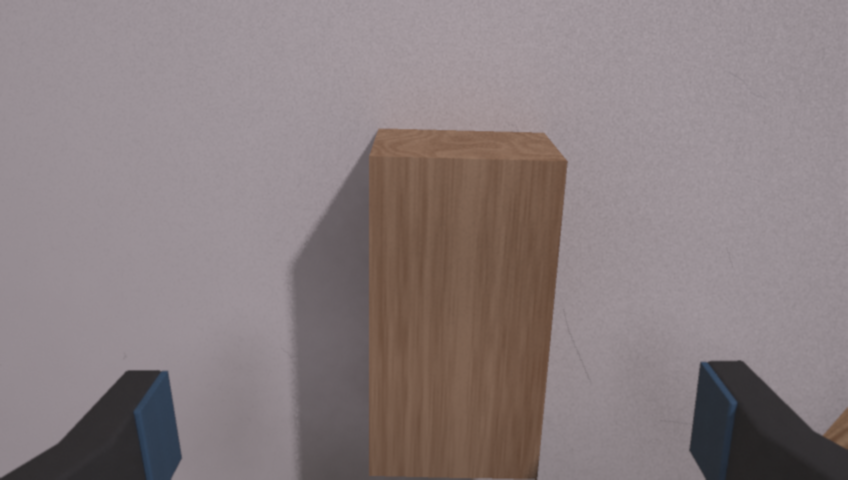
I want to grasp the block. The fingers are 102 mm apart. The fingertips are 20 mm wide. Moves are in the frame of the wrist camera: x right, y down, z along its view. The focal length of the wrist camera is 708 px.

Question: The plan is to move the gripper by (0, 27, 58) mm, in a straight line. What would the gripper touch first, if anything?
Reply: Nothing

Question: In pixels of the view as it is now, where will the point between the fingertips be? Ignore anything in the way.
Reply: (431, 457)
